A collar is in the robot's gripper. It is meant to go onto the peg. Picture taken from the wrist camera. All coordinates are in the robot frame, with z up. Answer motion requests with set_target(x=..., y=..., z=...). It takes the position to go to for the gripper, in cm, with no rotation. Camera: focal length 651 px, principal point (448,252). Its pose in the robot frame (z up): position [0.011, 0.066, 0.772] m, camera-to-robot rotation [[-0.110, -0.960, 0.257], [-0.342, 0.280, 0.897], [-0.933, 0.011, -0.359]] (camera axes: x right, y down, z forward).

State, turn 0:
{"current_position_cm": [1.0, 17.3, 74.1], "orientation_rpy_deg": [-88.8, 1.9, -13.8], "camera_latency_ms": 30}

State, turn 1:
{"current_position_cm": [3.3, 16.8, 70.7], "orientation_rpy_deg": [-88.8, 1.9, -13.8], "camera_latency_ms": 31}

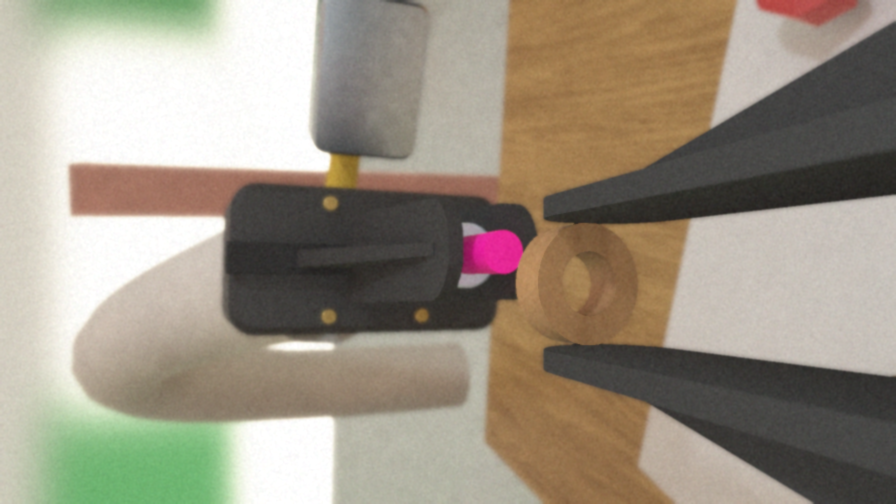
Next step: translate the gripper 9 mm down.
set_target(x=3.3, y=16.8, z=69.8)

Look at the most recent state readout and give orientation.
[-88.8, 1.9, -13.8]

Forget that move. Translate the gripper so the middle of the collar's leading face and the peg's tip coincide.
set_target(x=4.4, y=18.3, z=71.1)
